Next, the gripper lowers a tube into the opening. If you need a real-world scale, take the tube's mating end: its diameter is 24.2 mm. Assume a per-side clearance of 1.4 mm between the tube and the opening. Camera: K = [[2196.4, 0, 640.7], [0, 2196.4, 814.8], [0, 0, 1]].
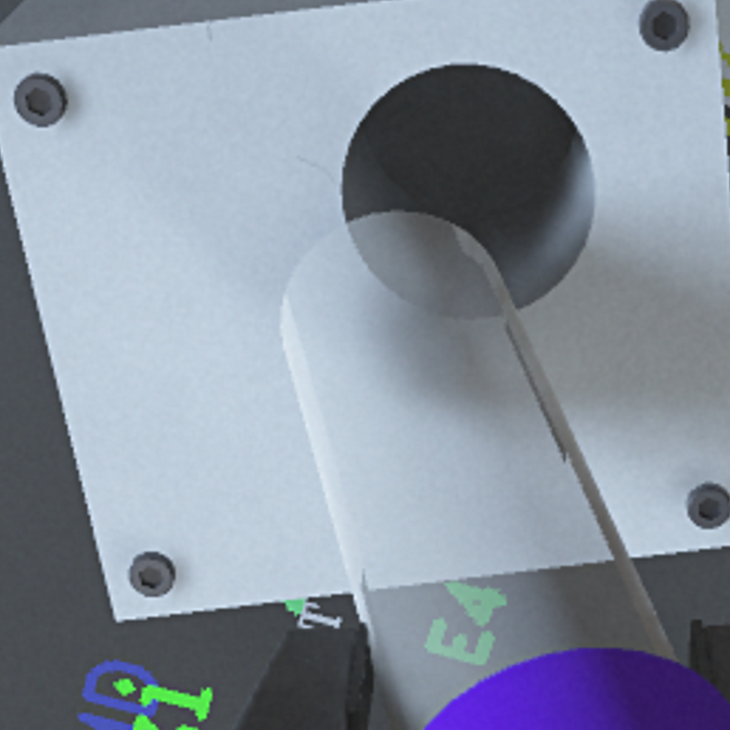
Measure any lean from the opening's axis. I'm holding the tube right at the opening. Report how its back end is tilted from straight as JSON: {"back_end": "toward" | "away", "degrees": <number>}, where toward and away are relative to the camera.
{"back_end": "away", "degrees": 9}
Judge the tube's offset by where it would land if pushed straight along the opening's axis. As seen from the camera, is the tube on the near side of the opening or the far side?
far
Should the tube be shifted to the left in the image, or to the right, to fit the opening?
It should be shifted to the right.
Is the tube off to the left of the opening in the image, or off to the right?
It's off to the left.
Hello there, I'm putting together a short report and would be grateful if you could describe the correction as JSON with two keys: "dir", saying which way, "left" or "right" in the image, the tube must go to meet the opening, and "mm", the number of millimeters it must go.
{"dir": "right", "mm": 7.3}
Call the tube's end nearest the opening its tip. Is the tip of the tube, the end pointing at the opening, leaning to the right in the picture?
No
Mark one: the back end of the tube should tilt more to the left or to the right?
left
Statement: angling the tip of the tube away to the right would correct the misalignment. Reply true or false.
true
